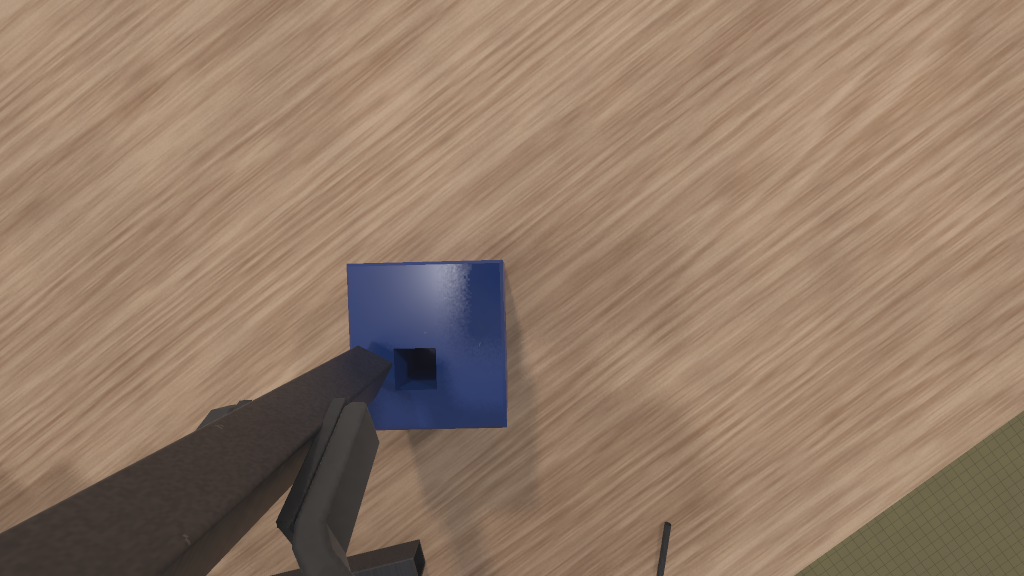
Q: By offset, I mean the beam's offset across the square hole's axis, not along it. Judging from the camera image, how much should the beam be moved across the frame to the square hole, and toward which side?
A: 10.1 mm toward the right
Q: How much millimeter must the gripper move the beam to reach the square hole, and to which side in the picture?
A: 10.1 mm to the right
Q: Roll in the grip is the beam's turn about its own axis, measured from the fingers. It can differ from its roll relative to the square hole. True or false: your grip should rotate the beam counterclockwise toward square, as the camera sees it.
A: True
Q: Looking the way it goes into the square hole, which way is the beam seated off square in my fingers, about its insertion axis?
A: Clockwise
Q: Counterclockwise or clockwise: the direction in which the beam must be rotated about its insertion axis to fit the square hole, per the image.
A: counterclockwise
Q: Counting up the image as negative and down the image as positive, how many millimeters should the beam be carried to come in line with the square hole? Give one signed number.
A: +1.4 mm
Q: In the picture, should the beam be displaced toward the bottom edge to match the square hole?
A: Yes
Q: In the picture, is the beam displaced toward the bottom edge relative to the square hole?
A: No
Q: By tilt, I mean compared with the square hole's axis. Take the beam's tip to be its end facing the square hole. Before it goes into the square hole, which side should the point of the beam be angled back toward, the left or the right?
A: It should be angled back toward the right.
